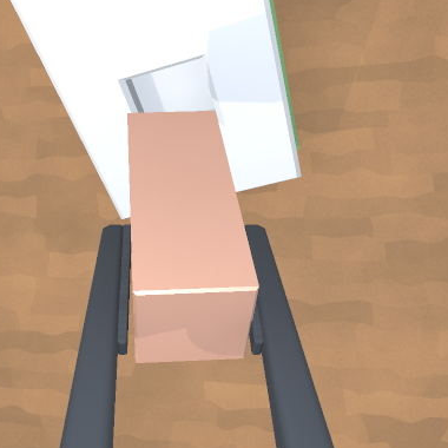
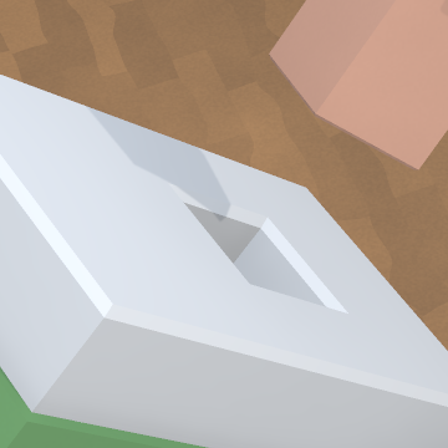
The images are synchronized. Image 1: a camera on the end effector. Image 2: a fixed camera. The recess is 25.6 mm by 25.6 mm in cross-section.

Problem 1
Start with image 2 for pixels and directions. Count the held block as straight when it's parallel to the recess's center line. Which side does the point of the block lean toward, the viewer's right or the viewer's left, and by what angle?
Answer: The viewer's right, 2°
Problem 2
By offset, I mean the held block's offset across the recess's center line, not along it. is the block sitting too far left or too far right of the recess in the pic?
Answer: too far left
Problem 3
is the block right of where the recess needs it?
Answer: no
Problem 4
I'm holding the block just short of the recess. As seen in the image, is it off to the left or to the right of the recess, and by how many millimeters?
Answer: To the left, 3.2 mm
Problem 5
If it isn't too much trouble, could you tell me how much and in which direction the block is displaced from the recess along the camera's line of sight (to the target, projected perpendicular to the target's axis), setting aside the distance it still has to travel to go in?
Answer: 4.4 mm toward the camera
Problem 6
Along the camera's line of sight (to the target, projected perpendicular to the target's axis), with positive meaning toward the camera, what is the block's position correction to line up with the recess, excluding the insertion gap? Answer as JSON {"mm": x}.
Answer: {"mm": -4.4}
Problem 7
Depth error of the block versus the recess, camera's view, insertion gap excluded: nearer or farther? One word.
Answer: nearer
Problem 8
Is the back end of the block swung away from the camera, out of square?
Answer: Yes
